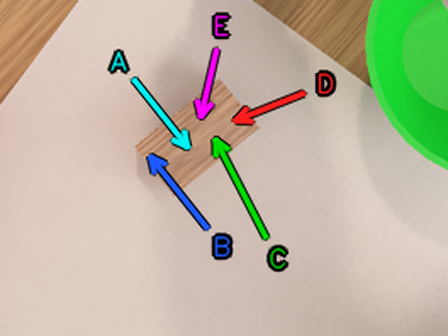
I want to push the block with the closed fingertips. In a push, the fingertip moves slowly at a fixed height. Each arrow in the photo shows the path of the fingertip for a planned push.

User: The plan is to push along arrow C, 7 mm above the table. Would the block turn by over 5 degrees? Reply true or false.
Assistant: true
